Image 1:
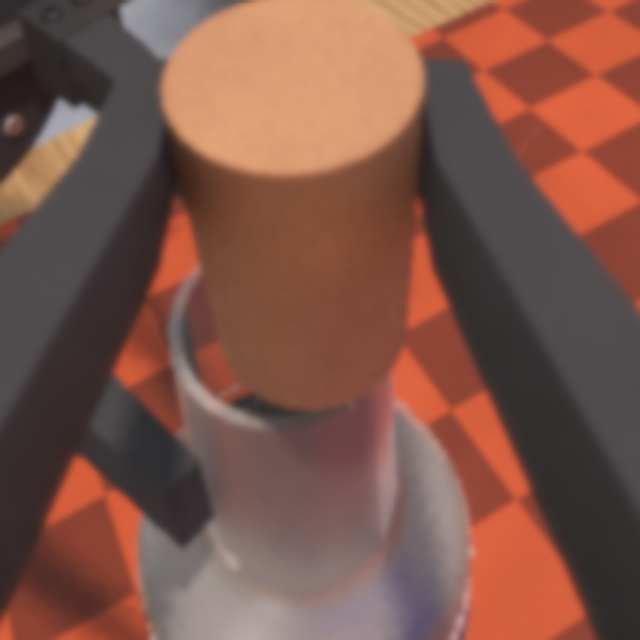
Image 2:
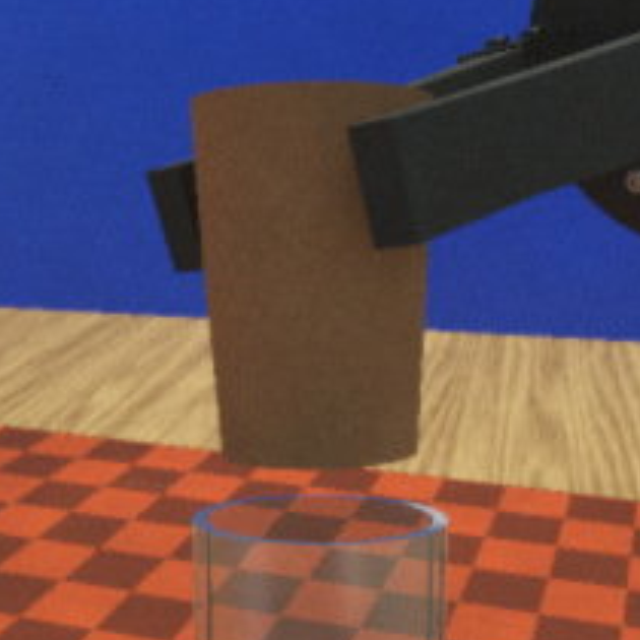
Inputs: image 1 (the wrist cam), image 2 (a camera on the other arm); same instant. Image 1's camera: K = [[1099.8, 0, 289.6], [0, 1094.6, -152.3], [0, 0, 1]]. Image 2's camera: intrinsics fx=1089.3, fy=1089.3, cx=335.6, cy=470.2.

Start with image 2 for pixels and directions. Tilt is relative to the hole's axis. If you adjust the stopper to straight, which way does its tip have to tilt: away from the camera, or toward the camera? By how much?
Toward the camera, 2 degrees
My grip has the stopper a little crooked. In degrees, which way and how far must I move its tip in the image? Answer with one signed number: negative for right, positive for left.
2°
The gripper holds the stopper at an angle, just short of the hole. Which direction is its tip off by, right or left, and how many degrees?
Right, 2 degrees
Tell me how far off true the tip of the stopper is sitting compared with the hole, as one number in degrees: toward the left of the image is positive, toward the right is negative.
-2°
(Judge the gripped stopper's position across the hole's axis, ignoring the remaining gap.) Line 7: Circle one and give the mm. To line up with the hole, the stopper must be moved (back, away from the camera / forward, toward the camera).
Forward, toward the camera, 6.8 mm
